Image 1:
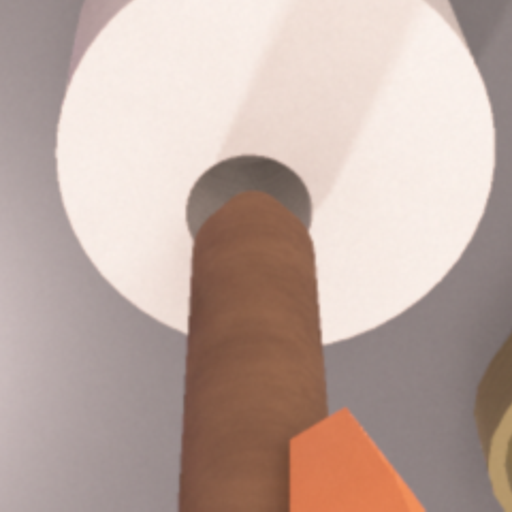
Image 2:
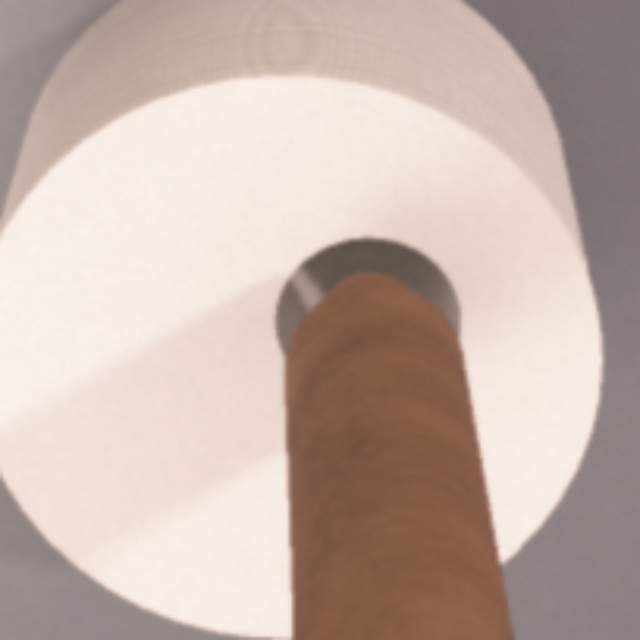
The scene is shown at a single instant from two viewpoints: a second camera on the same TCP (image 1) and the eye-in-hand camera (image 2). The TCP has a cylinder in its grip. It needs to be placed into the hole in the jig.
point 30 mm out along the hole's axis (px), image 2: (374, 507)
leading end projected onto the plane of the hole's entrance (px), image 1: (252, 218)
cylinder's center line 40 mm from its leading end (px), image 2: (395, 571)
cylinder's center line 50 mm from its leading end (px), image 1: (256, 458)
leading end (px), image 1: (252, 219)
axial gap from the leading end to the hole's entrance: 0.000 m
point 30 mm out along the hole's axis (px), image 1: (257, 335)
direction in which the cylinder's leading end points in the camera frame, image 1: [0.03, -0.31, 0.95]
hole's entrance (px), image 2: (368, 322)
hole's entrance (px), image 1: (249, 213)
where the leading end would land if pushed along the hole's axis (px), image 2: (368, 313)
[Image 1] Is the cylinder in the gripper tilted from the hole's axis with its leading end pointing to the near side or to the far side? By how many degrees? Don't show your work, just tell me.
near side, 1.3 degrees
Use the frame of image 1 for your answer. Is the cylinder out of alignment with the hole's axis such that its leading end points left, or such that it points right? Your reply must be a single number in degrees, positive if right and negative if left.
1.5
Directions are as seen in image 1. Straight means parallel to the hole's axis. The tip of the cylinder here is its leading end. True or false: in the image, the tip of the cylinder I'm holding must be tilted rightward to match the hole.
False
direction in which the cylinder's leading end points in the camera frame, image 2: [-0.03, -0.28, 0.96]
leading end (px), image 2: (368, 314)
